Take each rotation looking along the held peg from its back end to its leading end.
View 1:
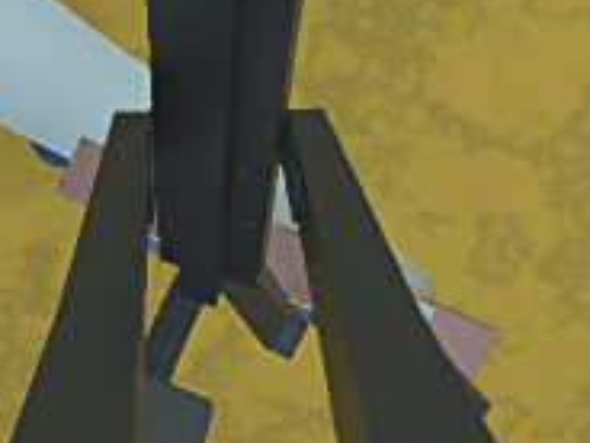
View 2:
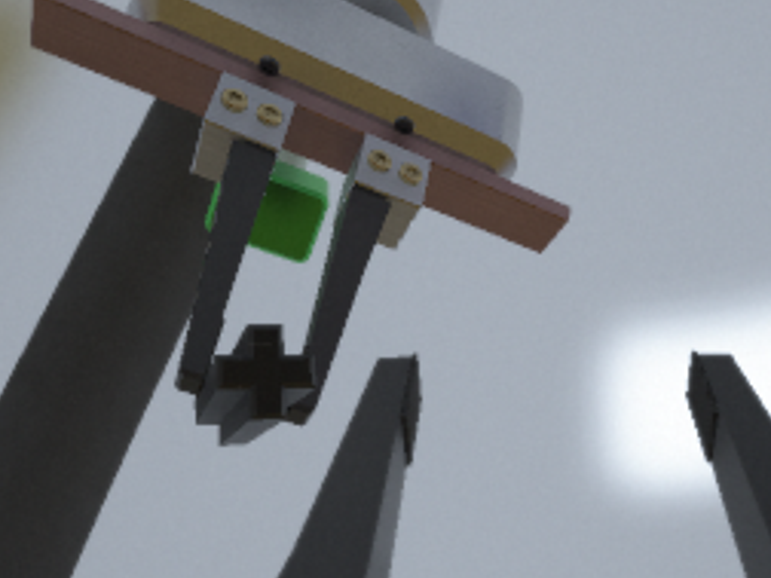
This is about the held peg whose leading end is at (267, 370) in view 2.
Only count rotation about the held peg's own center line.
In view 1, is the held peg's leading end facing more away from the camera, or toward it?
Away

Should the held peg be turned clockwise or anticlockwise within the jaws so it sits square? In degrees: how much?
18.8° anticlockwise
